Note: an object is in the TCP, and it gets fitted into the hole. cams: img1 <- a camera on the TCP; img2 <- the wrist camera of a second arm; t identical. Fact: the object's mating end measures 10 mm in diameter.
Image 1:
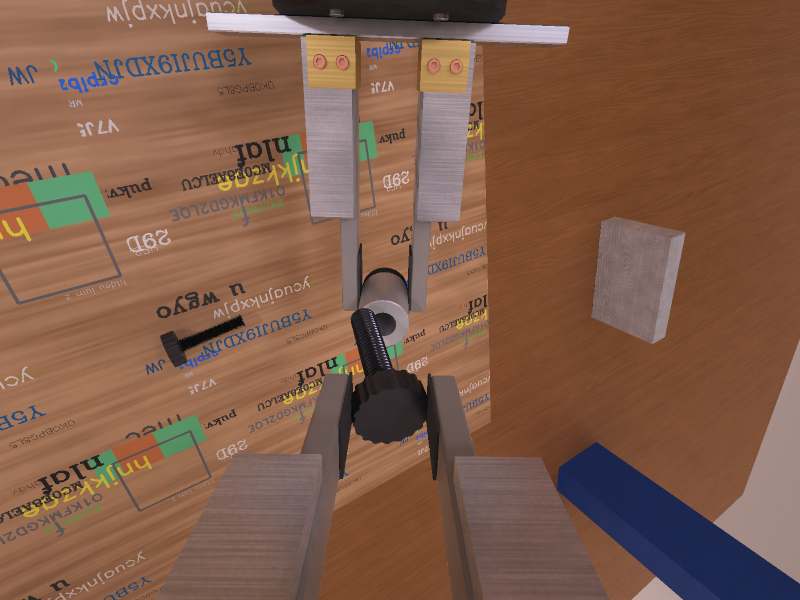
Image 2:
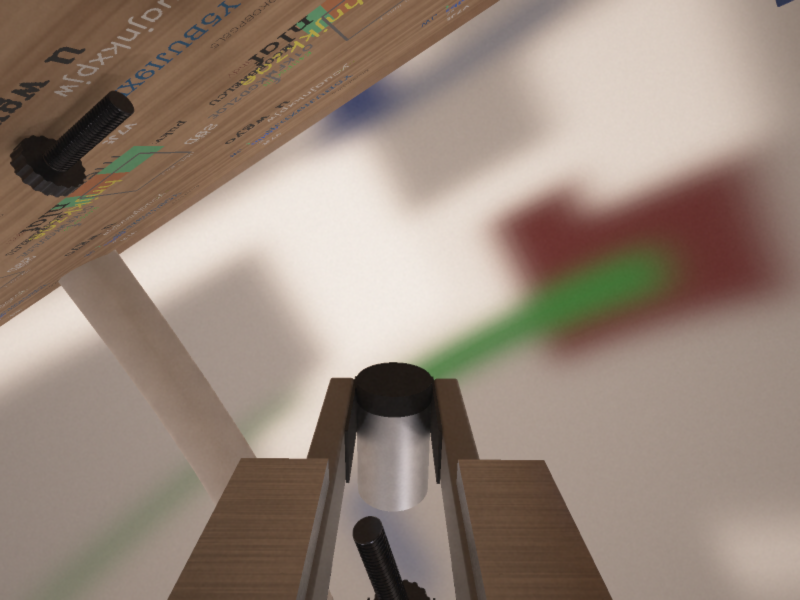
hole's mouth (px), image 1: (382,324)
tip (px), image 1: (362,317)
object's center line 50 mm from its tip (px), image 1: (390,411)
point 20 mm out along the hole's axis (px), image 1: (381,349)
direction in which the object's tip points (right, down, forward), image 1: [-0.24, -0.54, 0.81]
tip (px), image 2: (367,528)
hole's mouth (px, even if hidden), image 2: (392,486)
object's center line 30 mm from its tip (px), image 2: (389,588)
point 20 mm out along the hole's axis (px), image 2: (392,536)
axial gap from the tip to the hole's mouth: 9.3 mm
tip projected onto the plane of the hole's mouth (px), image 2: (366,504)
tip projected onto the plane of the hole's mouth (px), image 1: (364,307)

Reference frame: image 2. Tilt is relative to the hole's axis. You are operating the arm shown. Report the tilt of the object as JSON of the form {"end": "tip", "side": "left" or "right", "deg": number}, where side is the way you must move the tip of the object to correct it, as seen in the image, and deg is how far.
{"end": "tip", "side": "right", "deg": 14}

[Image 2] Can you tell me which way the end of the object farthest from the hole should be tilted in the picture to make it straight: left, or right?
Left

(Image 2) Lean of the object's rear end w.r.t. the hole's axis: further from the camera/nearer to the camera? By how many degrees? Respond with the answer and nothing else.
further, 8°

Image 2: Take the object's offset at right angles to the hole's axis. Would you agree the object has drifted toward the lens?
Yes

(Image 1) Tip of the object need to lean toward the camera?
No

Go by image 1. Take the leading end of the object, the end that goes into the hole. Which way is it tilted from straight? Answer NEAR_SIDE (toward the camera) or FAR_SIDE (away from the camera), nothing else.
NEAR_SIDE

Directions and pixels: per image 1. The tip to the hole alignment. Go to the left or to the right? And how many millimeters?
right, 8.5 mm

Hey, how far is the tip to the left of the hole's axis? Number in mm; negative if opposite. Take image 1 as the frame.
8.5

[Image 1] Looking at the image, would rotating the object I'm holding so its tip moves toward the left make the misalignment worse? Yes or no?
Yes

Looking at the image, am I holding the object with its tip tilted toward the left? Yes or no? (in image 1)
Yes
